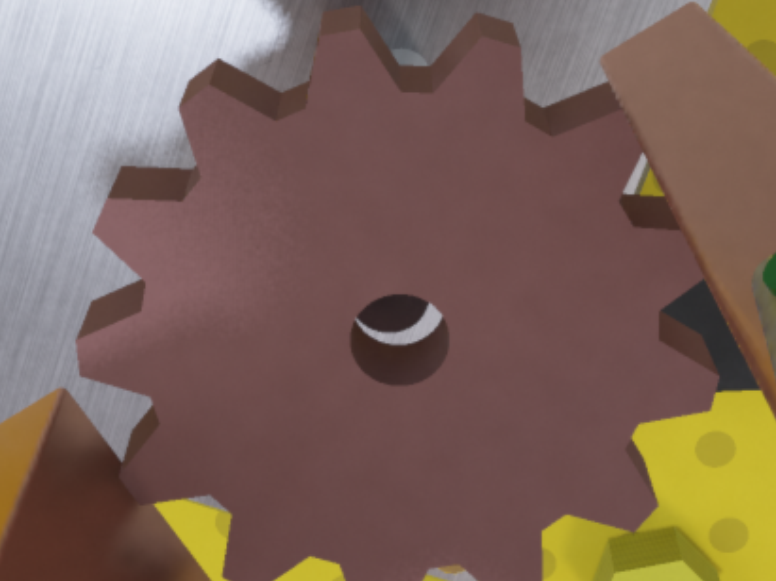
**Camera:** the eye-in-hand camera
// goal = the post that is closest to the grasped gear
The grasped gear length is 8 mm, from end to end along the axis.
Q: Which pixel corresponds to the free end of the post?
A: (388, 295)

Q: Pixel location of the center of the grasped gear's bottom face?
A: (398, 300)

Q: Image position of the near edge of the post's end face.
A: (390, 257)

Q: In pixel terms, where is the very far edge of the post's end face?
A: (386, 333)

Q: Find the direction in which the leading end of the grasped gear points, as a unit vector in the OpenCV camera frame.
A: [0.00, -0.24, 0.97]

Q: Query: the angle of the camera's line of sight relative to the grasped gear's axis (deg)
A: 24

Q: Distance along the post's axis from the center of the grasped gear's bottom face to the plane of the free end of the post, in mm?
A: 2.5 mm

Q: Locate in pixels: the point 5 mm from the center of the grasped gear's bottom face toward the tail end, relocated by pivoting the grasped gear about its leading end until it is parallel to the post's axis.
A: (397, 327)

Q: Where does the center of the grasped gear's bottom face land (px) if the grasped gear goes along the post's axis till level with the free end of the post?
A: (399, 288)

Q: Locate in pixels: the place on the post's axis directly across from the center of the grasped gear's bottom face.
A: (387, 308)

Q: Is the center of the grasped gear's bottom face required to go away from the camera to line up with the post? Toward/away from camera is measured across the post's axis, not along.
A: yes

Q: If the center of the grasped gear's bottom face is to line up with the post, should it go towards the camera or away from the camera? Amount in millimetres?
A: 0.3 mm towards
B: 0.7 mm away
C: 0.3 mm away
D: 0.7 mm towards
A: B
